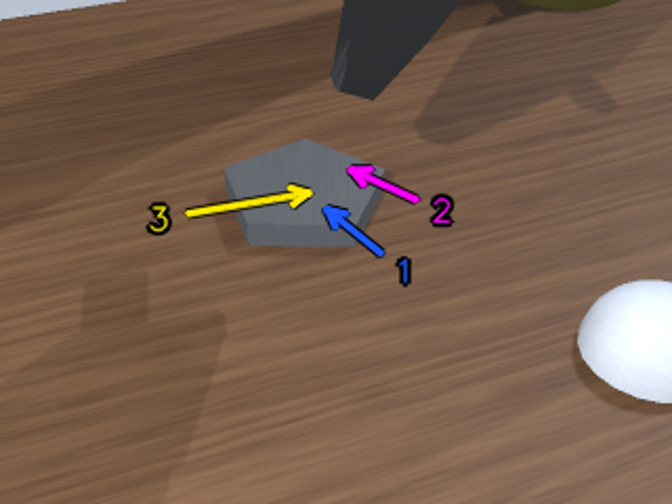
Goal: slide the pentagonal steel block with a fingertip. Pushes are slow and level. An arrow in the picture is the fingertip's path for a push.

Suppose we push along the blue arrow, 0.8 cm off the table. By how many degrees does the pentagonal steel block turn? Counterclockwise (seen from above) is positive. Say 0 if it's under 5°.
0
